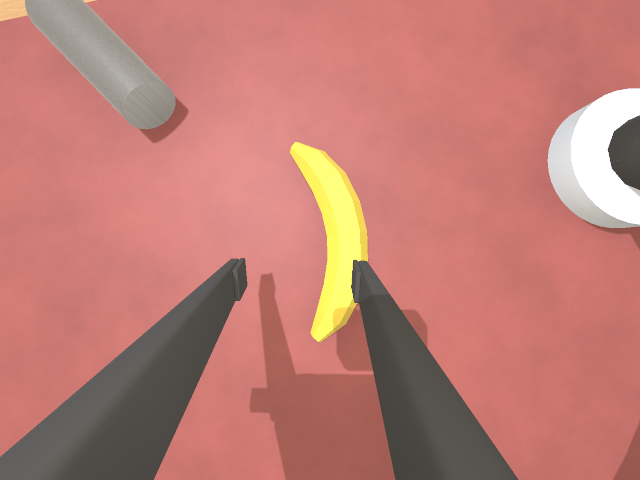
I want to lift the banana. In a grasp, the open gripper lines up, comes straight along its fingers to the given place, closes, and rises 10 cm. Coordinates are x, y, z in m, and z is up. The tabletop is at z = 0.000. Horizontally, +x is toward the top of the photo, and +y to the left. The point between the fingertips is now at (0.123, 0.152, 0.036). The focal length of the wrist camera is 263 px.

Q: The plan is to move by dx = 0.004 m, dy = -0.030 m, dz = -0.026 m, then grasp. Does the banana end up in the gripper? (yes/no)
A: yes

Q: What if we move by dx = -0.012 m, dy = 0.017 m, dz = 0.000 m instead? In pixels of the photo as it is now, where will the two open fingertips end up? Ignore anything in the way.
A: (214, 294) and (320, 295)

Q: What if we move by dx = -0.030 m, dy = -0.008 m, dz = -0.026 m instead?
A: (268, 317) and (359, 319)

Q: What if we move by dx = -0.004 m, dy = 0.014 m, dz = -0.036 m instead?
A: (240, 275) and (324, 276)

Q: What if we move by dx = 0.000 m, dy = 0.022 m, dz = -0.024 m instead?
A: (221, 270) and (311, 271)
